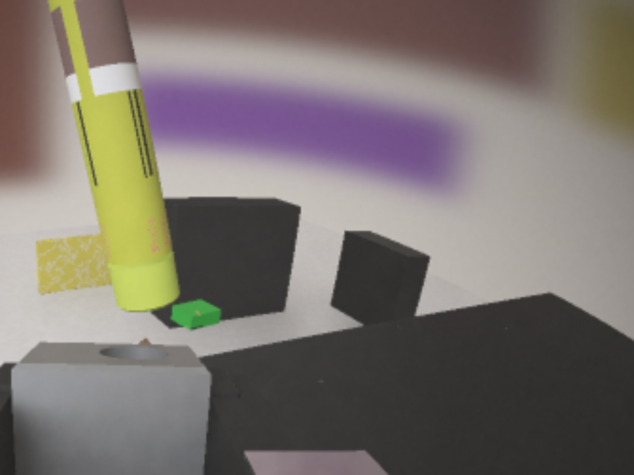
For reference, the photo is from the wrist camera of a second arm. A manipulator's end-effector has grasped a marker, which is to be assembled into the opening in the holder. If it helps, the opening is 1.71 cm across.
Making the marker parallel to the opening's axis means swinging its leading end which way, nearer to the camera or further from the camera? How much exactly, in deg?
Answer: 17 deg nearer
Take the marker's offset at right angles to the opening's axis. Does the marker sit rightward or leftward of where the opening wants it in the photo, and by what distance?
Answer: Rightward, 3.1 mm
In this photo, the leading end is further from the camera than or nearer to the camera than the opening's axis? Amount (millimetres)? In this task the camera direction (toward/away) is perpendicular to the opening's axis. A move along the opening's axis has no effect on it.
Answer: Hard to tell from this view: probably between 4.0 mm nearer and 7.0 mm further. I'd look again from closer, or from another side.
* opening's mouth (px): (134, 352)
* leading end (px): (148, 301)
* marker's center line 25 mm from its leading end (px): (129, 202)
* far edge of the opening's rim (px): (134, 346)
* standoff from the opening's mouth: 12.3 mm
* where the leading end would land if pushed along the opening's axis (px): (146, 350)
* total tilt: 21 deg
